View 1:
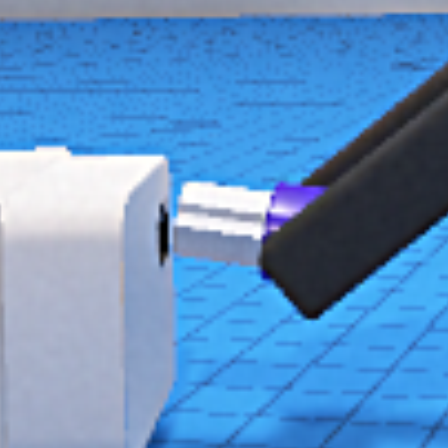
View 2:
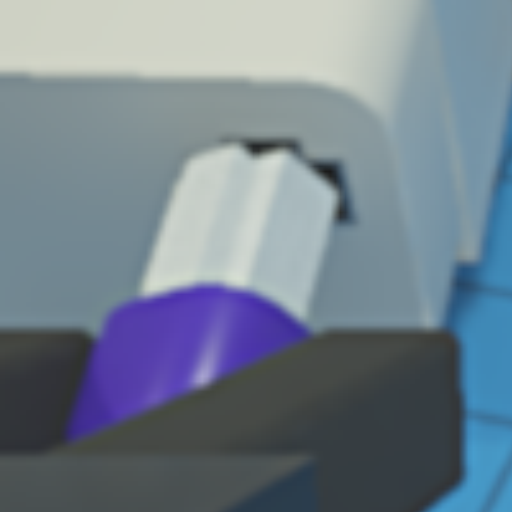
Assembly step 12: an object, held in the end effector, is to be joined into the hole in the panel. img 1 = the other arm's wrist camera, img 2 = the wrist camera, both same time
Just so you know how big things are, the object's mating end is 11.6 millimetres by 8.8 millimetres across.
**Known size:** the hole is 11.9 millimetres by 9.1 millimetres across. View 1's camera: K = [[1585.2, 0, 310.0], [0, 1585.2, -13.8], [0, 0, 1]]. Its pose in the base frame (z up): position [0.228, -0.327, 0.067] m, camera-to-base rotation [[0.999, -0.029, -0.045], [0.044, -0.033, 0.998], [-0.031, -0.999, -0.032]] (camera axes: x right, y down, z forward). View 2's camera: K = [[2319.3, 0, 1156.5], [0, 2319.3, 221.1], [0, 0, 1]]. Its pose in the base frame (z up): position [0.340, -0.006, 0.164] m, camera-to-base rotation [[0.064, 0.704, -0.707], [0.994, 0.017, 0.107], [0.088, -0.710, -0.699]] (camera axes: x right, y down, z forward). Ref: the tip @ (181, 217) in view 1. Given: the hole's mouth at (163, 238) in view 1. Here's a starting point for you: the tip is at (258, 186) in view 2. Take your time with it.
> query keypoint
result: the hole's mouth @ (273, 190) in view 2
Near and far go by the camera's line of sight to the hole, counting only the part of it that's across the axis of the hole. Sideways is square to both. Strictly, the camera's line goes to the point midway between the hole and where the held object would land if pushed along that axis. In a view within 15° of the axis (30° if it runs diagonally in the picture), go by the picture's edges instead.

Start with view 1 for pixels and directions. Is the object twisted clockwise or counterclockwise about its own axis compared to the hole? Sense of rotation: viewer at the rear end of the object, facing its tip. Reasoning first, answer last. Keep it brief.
Across its tip, its midline runs from (180, 237) to (181, 197)
Matched to the hole, that would run from (177, 243) to (184, 192)
So it's rolled about 29° counterclockwise
=> Counterclockwise
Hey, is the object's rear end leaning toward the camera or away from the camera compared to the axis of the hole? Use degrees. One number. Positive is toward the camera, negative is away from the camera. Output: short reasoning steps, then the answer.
If it were straight, the object would be seen about 83° from end-on
It's seen about 81° from end-on
Its rear end leans 83 - 81 = 2° toward the camera, so its tip points away from the camera
=> 2
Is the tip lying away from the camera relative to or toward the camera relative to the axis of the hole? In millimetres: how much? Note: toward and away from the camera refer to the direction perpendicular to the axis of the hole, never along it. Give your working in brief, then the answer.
View 1: tip at (181, 217), hole at (163, 238)
View 2: tip at (258, 186), hole at (273, 190)
Let g be the gap along the axis, d the offset away from view 1's camera, and s the offset downward in view 1
s ≈ -3.4 mm
In view 1 it looks 2.9 mm out along the axis: 0.99 g + 0.14 d = 2.9
In view 2 it looks -1.2 mm across the axis (right is positive): 0.98 d + 0.18 s = -1.2
Solving: g = 3.0 mm, d = -0.6 mm
=> 0.6 mm toward
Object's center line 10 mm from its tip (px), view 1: (239, 226)
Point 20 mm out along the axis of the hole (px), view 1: (281, 235)
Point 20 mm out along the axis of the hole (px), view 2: (222, 360)
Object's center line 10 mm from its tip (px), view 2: (230, 282)
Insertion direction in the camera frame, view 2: [-0.06, -0.70, 0.71]
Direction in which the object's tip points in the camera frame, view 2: [0.01, -0.80, 0.59]
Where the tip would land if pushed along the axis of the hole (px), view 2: (266, 161)
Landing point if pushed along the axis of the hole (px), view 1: (163, 218)
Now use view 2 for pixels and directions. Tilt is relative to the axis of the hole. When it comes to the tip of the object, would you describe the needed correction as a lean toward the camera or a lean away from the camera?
Away
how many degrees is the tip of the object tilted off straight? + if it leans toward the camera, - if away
+10°
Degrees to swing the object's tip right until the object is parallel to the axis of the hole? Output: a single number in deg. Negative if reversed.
0
